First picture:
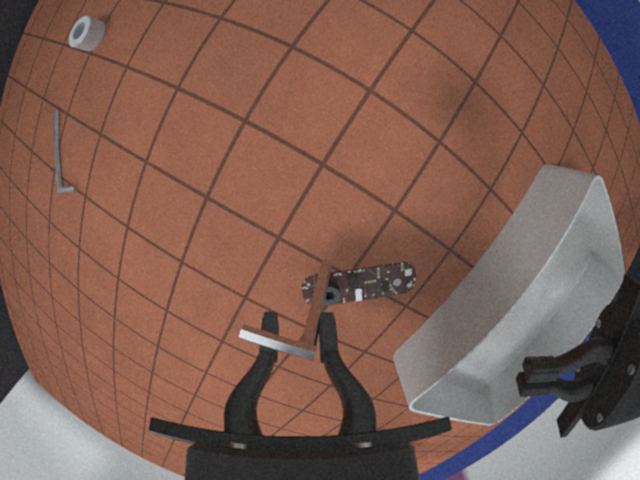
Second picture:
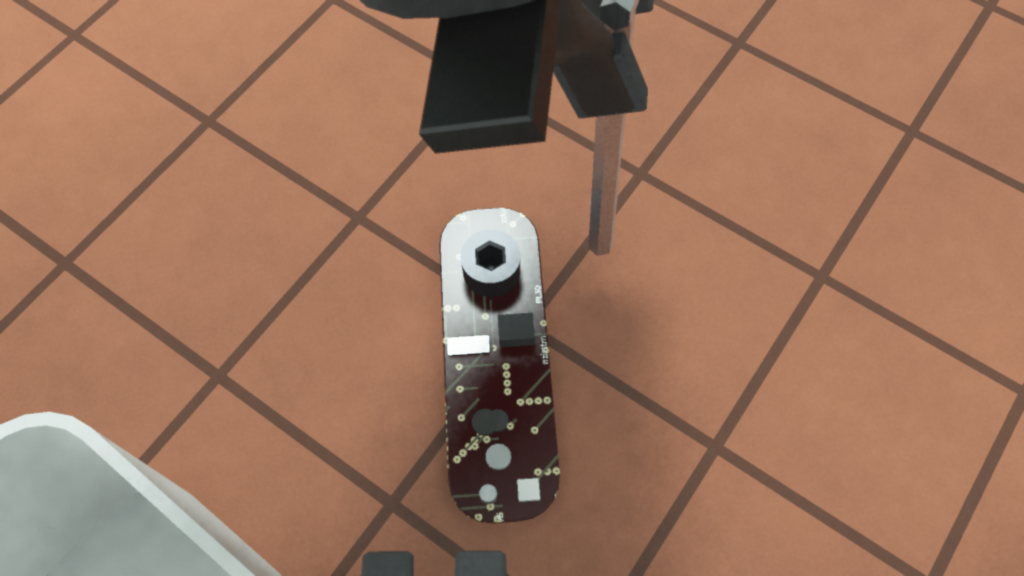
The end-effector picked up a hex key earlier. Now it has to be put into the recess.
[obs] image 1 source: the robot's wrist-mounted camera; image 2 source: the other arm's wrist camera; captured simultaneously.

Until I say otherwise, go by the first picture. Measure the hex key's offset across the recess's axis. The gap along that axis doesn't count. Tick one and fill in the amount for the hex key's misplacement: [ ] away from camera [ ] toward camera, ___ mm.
Toward camera, 27.8 mm

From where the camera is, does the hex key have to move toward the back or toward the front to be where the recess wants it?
back

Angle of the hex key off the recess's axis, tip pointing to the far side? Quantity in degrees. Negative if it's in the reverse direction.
-1

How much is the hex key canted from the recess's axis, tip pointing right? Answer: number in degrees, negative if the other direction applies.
8

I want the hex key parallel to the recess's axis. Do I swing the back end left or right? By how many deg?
right, 8 degrees

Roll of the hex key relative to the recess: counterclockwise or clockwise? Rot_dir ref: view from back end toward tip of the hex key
clockwise
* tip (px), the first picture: (326, 262)
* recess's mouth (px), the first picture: (329, 296)
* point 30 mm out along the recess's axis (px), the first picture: (331, 323)
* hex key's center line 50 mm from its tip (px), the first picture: (315, 312)
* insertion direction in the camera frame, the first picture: [-0.02, -0.35, 0.94]
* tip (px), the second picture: (600, 246)
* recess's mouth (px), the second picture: (490, 255)
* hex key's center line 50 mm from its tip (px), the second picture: (611, 103)
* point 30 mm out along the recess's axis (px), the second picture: (486, 194)
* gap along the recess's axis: 3.8 mm
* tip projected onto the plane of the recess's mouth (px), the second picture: (599, 253)
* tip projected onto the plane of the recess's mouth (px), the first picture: (326, 260)
